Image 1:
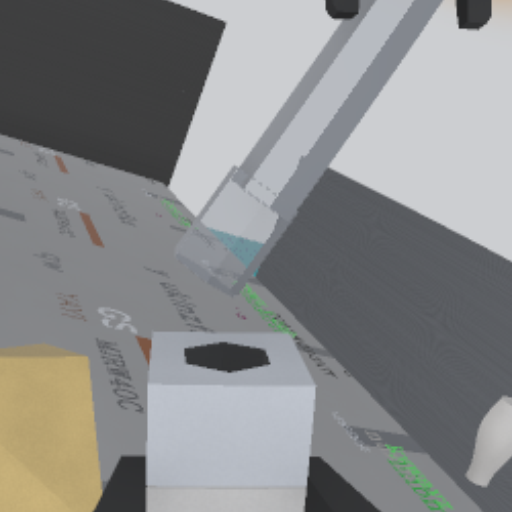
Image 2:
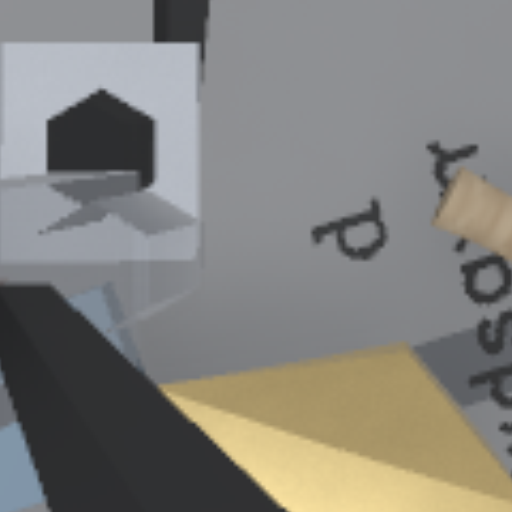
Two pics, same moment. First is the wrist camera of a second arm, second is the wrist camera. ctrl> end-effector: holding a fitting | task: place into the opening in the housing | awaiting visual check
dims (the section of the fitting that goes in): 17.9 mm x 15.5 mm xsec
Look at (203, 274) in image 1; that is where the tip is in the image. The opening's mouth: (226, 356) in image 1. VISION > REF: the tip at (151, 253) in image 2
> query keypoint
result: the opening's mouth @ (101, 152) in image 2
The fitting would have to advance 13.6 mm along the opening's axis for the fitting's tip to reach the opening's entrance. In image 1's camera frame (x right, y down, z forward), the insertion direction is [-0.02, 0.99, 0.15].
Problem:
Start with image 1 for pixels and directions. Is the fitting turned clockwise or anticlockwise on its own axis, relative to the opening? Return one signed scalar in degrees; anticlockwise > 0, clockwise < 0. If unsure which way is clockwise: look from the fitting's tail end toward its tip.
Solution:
1

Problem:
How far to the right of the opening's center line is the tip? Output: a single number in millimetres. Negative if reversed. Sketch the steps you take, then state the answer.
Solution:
Tip at (203, 274), opening at (226, 356)
Gap along the axis ≈ 13.6 mm
Pushed straight in, it lands at (201, 335)
Its miss has a component of 25.5 px to the left
Scale that way ≈ 4.82 px/mm
Offset = 25.5 / 4.82 = 5.3 mm
Answer: -5.3

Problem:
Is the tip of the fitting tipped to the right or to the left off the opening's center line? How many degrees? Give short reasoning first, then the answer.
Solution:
Tip at (203, 274)
50 mm back along its center line: (340, 82)
If it were straight, that would be at (209, 36)
The difference has a component of 132.9 px to the right
At about 4.78 px/mm, that's 132.9 / 4.78 = 27.8 mm
Its tail end leans asin(27.8 / 50) = 34° that way, so its tip points to the left
Answer: 34° left

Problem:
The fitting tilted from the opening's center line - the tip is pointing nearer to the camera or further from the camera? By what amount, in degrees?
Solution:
4° nearer

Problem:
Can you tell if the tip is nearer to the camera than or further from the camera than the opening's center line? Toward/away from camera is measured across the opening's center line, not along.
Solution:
further

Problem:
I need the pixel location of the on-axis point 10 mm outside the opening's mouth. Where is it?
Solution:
(228, 307)

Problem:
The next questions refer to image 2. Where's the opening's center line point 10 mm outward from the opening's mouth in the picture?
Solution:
(116, 153)

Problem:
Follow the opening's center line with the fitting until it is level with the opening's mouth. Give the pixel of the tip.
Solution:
(128, 246)
